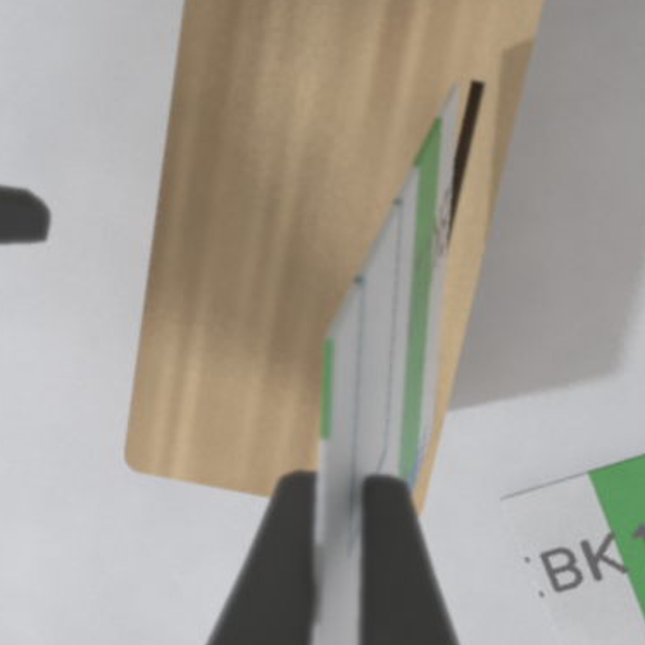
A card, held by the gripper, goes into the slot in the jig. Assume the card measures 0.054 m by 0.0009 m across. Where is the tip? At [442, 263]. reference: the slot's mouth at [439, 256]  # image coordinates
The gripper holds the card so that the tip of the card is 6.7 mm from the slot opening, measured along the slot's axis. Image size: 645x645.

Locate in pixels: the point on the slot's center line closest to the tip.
[438, 274]

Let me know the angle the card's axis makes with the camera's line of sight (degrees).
23 deg

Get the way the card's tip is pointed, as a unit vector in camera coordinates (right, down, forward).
[0.19, -0.40, 0.90]

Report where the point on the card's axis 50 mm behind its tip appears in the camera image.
[383, 422]

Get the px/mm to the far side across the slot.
6.2

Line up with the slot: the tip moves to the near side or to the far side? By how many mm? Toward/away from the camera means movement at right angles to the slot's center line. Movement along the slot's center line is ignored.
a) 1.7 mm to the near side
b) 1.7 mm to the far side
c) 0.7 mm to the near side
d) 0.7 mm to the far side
b

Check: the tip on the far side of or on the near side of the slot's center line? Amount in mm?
near side, 1.7 mm

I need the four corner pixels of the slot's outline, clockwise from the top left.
[470, 81], [485, 84], [411, 415], [397, 412]

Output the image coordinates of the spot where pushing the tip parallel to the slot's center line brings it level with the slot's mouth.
[443, 246]

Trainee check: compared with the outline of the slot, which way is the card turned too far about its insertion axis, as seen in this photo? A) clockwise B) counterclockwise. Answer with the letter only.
B

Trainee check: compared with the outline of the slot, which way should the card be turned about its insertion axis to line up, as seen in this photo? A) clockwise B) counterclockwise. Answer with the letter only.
A

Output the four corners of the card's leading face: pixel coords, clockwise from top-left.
[452, 92], [458, 92], [433, 418], [427, 418]

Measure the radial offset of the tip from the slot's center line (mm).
1.8 mm
